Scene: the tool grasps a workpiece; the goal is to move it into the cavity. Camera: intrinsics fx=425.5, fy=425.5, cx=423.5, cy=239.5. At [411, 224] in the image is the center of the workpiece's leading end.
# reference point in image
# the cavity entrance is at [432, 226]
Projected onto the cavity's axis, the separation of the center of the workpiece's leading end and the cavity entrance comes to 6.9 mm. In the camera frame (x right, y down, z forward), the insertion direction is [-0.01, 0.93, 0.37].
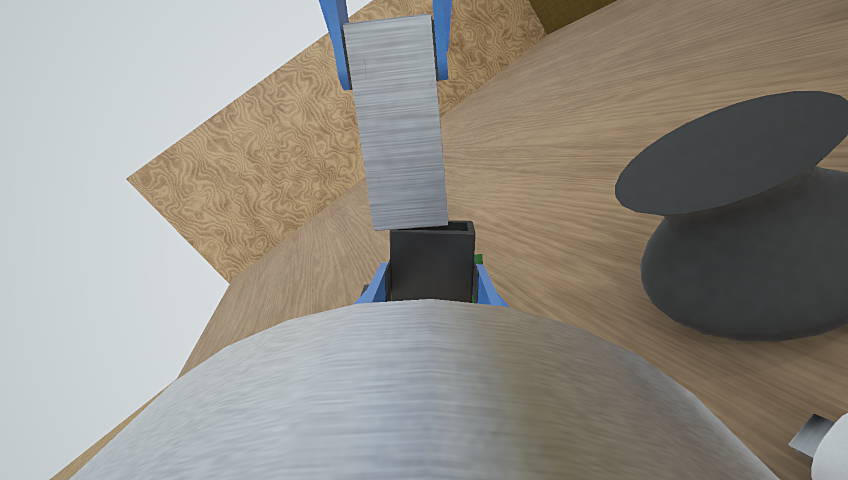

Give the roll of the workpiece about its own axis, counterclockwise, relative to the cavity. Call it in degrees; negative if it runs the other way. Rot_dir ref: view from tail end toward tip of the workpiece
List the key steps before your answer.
Across its tip, its midline runs from [376, 227] to [447, 222]
Matched to the cavity, that would run from [376, 227] to [447, 221]
So it's rolled about 2° clockwise
Answer: -2
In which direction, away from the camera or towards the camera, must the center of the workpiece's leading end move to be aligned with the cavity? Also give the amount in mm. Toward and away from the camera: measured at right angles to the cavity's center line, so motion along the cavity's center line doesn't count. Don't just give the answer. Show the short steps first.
Tip at [411, 224], cavity at [432, 226]
Gap along the axis ≈ 6.9 mm
Pushed straight in, it lands at [411, 243]
Its miss has a component of 17.1 px towards the camera
Scale that way ≈ 0.94 px/mm
Offset = 17.1 / 0.94 = 18.2 mm
Answer: 18.2 mm away
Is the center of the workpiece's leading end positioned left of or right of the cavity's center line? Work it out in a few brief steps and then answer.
Tip at [411, 224], cavity at [432, 226]
Gap along the axis ≈ 6.9 mm
Pushed straight in, it lands at [411, 243]
Its miss has a component of 20.6 px left
Scale that way ≈ 2.66 px/mm
Offset = 20.6 / 2.66 = 7.7 mm
Answer: left
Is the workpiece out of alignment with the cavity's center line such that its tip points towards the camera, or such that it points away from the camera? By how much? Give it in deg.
1 degree towards
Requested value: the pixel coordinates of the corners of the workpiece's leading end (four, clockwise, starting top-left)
[378, 224], [447, 219], [447, 225], [375, 230]
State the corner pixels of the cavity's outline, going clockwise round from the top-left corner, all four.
[398, 221], [466, 222], [468, 230], [396, 229]
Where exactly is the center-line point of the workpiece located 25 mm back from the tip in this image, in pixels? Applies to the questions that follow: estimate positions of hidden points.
[403, 153]
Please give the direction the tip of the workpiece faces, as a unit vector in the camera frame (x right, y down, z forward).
[0.10, 0.93, 0.36]
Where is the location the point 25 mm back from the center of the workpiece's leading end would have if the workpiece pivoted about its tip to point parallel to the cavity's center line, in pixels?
[411, 153]
